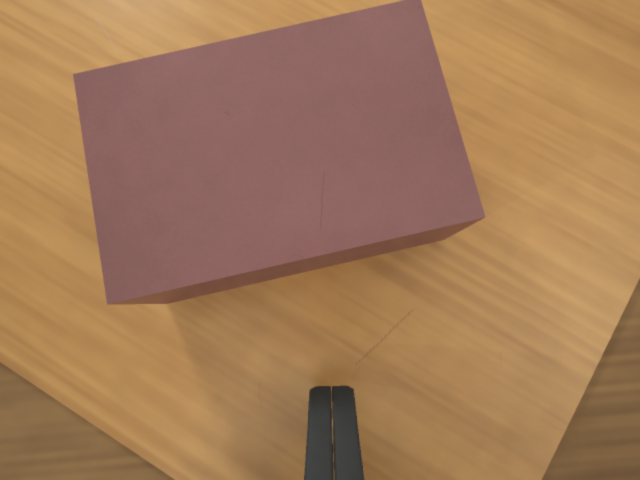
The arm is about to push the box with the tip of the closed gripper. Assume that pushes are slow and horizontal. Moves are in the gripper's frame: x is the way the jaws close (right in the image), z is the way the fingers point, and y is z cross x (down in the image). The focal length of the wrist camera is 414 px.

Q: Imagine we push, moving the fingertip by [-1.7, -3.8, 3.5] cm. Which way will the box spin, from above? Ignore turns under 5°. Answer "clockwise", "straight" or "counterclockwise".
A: clockwise

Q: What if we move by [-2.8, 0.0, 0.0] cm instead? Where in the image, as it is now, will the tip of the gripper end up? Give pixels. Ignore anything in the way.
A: [234, 395]

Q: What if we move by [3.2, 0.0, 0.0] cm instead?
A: [444, 390]

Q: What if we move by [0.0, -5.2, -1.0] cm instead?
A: [328, 273]
